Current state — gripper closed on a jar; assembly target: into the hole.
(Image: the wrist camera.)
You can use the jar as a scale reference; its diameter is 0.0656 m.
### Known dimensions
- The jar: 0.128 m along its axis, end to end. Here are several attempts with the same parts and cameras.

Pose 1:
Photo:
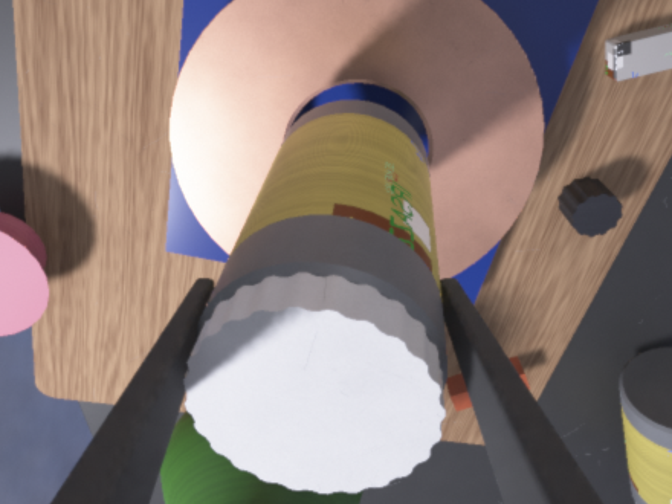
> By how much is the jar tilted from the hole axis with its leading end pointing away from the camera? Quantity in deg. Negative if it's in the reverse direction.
0
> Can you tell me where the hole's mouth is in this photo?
(357, 152)

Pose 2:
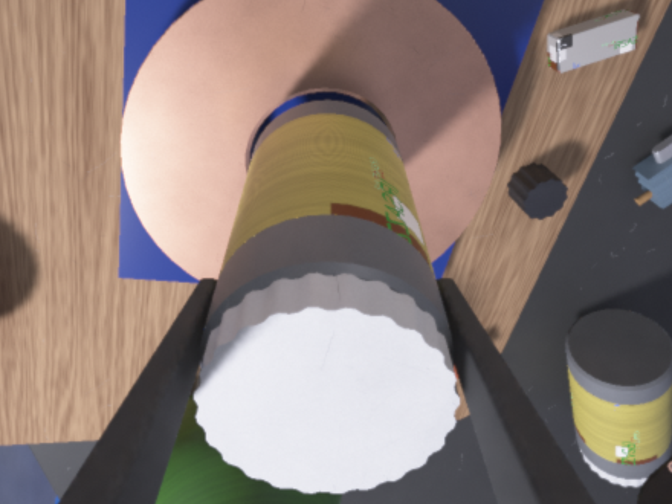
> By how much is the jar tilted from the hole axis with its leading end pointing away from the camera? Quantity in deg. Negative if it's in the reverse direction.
4
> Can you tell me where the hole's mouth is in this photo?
(322, 160)
